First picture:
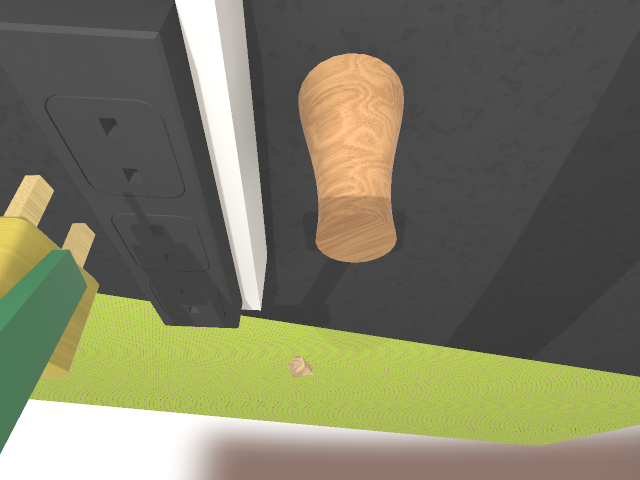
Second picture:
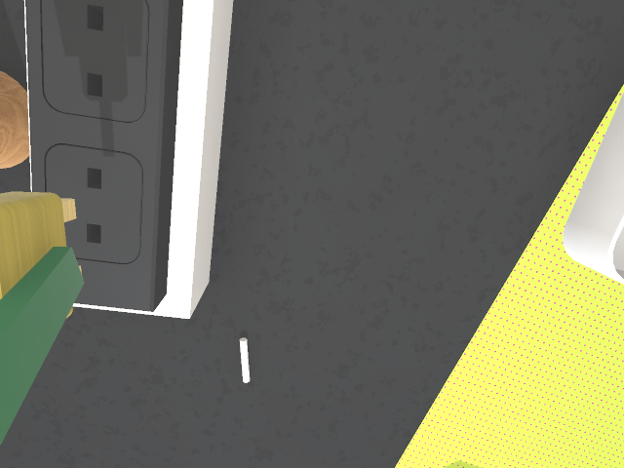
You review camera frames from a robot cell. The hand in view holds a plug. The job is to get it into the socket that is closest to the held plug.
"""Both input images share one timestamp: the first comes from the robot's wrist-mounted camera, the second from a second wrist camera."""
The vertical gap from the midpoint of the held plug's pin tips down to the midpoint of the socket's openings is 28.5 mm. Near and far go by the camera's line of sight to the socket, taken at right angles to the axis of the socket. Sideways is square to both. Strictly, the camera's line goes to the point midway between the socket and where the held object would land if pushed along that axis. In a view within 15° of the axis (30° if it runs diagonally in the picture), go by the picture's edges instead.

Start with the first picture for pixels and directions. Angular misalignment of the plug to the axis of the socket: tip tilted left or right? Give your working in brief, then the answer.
Tip at x=64, y=206
10 mm back along its center line: x=51, y=234
If it were straight, that would be at x=50, y=233
The difference has a component of 1.4 px right
At about 4.19 px/mm, that's 1.4 / 4.19 = 0.3 mm
Its back end leans asin(0.3 / 10) = 2° that way, so its tip points left
Answer: left
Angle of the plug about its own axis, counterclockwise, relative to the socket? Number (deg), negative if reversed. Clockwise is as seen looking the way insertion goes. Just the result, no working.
6
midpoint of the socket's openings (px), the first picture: x=122, y=153
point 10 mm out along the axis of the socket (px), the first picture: x=113, y=174
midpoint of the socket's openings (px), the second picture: x=94, y=206
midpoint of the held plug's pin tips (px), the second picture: x=73, y=241
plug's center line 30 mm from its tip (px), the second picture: x=8, y=270
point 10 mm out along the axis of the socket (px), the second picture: x=80, y=212
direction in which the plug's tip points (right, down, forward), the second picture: [-0.05, -0.22, 0.97]
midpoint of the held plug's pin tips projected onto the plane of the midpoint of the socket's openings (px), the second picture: x=111, y=220
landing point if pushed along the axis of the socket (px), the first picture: x=97, y=141
